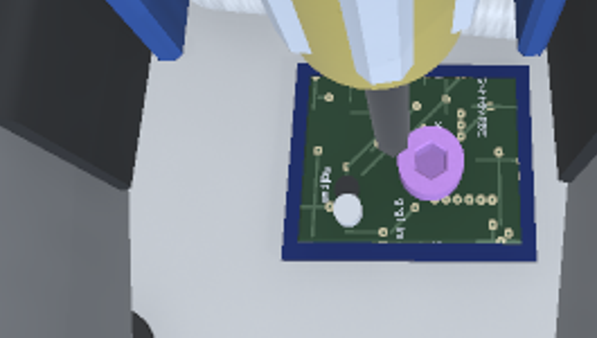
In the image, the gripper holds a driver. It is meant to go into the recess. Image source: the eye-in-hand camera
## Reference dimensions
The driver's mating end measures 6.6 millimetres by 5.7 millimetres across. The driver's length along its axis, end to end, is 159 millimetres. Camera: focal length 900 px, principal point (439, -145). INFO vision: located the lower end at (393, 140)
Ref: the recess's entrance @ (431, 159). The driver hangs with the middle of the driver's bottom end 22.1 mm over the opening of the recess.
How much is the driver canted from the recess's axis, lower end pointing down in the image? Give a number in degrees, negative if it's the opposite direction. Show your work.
Lower end at (393, 140)
50 mm back along its center line: (385, 77)
If it were straight, that would be at (384, 70)
The difference has a component of 7.1 px down in the image
At about 6.88 px/mm, that's 7.1 / 6.88 = 1.0 mm
Its top leans asin(1.0 / 50) = 1° that way, so its lower end points up in the image
Final answer: -1
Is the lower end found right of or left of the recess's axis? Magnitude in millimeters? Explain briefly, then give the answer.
Lower end at (393, 140), recess at (431, 159)
Gap along the axis ≈ 22.1 mm
Pushed straight in, it lands at (395, 161)
Its miss has a component of 35.4 px left
Scale that way ≈ 4.65 px/mm
Offset = 35.4 / 4.65 = 7.6 mm
Final answer: left, 7.6 mm
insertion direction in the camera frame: [-0.02, 0.48, 0.88]
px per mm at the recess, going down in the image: 4.8
